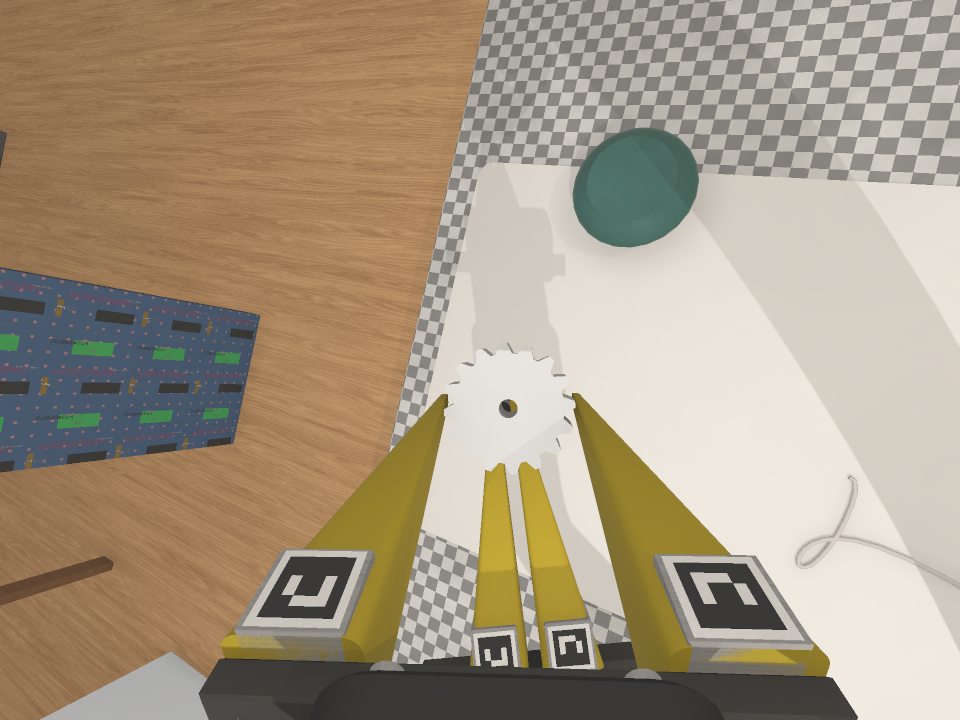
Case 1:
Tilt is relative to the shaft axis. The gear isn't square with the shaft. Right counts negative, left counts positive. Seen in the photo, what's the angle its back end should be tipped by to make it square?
-3°
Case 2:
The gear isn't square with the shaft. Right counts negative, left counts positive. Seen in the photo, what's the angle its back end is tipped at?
3°
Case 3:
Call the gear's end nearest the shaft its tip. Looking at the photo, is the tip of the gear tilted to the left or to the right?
To the right.
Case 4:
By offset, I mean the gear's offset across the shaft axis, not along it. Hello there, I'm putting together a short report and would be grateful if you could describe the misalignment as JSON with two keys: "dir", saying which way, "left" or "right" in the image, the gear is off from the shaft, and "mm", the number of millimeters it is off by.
{"dir": "right", "mm": 3}
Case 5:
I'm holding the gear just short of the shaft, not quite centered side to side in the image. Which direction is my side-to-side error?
Rightward.
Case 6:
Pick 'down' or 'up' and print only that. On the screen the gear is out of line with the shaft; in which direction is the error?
up
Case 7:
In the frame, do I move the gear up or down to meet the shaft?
down
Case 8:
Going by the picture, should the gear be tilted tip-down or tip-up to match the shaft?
tip-down
